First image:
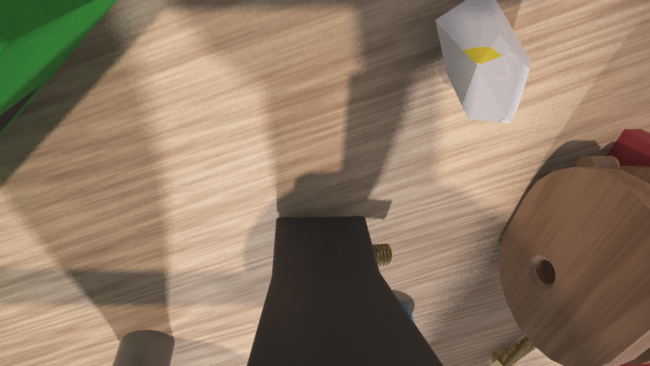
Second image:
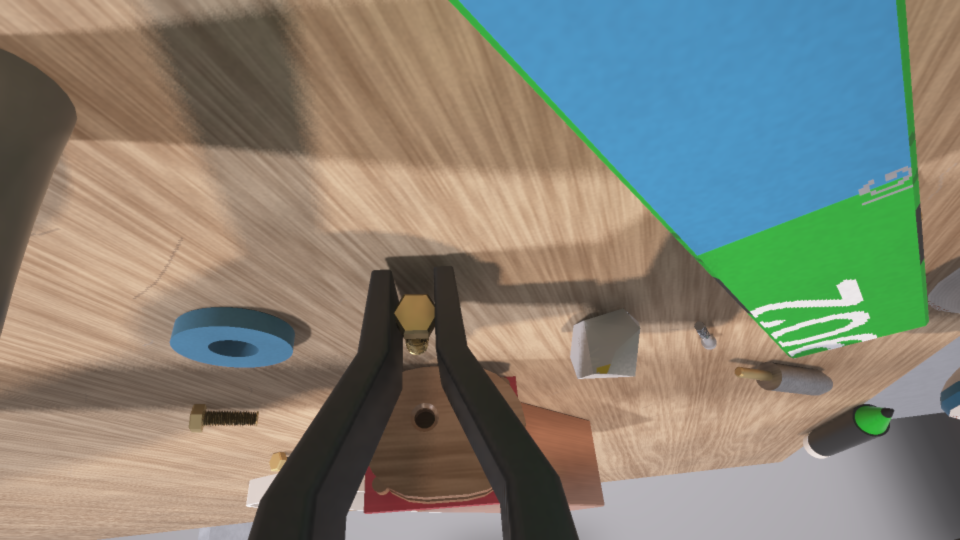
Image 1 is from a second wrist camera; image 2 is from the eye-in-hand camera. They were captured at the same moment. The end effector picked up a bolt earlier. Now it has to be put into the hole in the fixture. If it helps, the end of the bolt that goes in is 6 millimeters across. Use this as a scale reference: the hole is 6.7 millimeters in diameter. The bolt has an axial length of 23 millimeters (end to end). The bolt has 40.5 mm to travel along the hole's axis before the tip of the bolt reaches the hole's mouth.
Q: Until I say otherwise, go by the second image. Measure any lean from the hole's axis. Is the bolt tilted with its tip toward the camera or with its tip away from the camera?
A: It's tilted 5° with its tip away from the camera.
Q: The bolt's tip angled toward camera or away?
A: away
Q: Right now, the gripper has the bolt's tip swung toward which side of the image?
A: Left
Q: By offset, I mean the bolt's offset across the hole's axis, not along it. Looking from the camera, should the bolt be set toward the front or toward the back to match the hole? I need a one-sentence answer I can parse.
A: It should be set toward the front.
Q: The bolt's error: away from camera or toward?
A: Away from the camera.
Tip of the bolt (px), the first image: [388, 254]
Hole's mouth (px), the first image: [541, 272]
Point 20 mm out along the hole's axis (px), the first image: [473, 276]
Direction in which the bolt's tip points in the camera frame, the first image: [0.97, -0.03, 0.24]
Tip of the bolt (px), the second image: [417, 344]
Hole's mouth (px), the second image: [424, 417]
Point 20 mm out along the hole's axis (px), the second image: [421, 400]
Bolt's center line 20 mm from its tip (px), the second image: [416, 317]
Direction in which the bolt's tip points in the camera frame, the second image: [-0.10, 0.43, 0.90]
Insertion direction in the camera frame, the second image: [-0.05, 0.50, 0.87]
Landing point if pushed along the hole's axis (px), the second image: [424, 389]
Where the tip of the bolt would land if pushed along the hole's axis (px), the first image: [521, 247]
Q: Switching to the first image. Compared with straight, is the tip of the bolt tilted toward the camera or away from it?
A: The tip is tilted 5° away from the camera.
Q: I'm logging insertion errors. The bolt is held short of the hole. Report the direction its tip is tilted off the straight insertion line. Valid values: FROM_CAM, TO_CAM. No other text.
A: FROM_CAM
